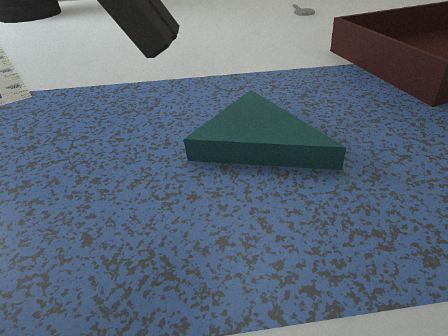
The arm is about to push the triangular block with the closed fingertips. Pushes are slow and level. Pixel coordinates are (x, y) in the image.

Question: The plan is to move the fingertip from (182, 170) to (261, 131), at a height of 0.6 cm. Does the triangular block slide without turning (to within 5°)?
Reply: No
